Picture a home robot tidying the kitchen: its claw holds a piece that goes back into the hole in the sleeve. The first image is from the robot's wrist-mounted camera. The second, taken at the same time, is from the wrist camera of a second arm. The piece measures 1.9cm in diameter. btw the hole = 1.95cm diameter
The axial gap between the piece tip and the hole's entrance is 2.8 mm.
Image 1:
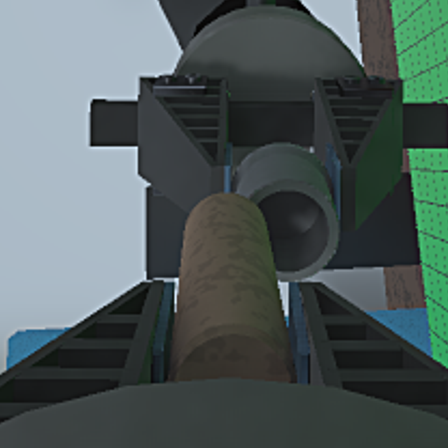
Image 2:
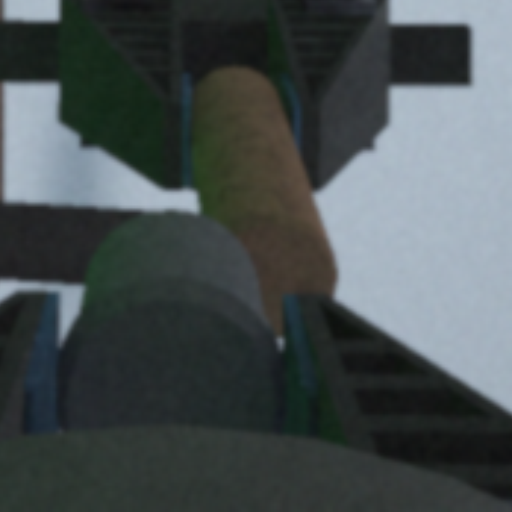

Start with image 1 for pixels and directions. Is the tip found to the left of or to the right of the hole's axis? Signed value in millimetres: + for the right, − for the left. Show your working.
Tip at (225, 233), hole at (287, 231)
Gap along the axis ≈ 2.8 mm
Pushed straight in, it lands at (226, 227)
Its miss has a component of 61.4 px to the left
Scale that way ≈ 4.27 px/mm
Offset = 61.4 / 4.27 = 14.4 mm
So: -14.4
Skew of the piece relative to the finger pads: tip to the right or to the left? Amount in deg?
Left, 2°
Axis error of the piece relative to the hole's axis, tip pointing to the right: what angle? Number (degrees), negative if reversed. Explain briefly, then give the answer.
Tip at (225, 233)
50 mm back along its center line: (230, 351)
If it were straight, that would be at (221, 374)
The difference has a component of 10.8 px to the right
At about 6.32 px/mm, that's 10.8 / 6.32 = 1.7 mm
Its back end leans asin(1.7 / 50) = 2° that way, so its tip points to the left
So: -2
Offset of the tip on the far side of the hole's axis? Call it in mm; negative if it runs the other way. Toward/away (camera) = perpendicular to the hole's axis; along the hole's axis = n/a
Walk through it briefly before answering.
Image 1: tip at (225, 233), hole at (287, 231)
Image 2: tip at (273, 280), hole at (171, 295)
Let g be the gap along the axis, d the offset away from image 1's camera, and s the offset to the right in image 1
s ≈ -14.4 mm
In image 1 it looks -1.9 mm out along the axis: 0.42 g + 0.91 d + 0.09 s = -1.9
In image 2 it looks 2.0 mm out along the axis: 0.46 g - 0.88 d + 0.07 s = 2.0
Solving: g = 2.8 mm, d = -2.0 mm
So: -2.0
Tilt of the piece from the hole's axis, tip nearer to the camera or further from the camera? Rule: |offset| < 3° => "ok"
Further
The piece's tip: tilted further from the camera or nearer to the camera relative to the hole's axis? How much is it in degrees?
Further, 4°
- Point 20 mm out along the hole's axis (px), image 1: (295, 274)
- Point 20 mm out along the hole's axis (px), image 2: (171, 230)
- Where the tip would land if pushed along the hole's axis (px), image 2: (275, 290)
